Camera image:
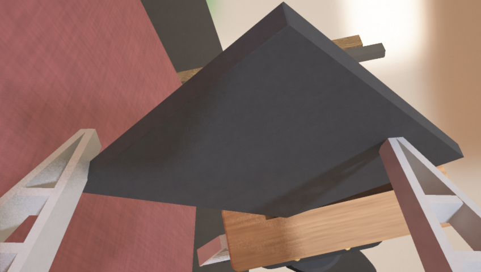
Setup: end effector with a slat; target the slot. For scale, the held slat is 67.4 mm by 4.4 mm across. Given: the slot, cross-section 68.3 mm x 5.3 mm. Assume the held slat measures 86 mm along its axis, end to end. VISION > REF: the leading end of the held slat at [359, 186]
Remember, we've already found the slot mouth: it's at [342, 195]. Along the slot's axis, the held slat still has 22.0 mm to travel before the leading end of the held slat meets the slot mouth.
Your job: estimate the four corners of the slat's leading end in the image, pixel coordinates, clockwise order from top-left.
[284, 207], [458, 144], [464, 157], [287, 218]
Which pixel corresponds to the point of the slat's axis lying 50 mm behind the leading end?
[269, 160]
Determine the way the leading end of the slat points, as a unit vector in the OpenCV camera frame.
[0.70, 0.23, 0.68]
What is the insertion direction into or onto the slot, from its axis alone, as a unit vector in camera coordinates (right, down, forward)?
[0.22, 0.30, 0.93]
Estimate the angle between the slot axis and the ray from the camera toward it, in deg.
10°
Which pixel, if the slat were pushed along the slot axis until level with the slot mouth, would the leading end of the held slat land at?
[354, 196]
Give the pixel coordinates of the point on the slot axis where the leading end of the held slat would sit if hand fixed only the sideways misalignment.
[346, 186]
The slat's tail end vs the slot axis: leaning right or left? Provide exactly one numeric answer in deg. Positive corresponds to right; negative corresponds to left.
-32
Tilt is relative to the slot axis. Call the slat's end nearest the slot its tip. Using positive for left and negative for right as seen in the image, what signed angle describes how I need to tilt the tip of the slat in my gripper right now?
32°
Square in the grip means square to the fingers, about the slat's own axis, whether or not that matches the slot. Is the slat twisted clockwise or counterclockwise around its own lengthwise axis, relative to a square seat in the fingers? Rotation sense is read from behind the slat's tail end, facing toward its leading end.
Counterclockwise
